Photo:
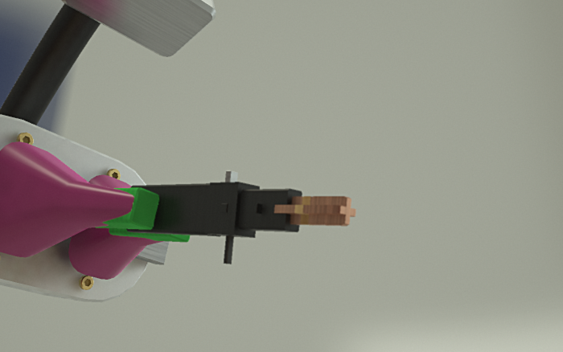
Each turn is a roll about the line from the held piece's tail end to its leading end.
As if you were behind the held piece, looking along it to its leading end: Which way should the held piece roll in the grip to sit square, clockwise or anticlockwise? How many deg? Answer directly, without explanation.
10° anticlockwise
